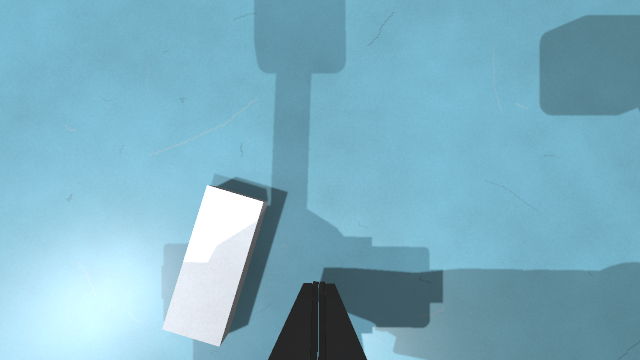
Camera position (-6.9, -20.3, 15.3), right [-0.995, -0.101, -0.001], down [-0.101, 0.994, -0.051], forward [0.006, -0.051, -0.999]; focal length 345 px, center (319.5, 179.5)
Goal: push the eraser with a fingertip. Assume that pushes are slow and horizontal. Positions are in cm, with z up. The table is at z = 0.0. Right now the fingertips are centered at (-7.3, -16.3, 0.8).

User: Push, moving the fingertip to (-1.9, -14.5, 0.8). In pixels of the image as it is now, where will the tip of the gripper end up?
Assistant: (185, 327)

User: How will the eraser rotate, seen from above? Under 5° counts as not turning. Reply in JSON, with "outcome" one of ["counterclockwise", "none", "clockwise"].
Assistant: {"outcome": "clockwise"}

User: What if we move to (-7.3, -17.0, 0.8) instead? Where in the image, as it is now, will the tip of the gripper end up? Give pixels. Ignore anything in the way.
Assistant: (320, 278)
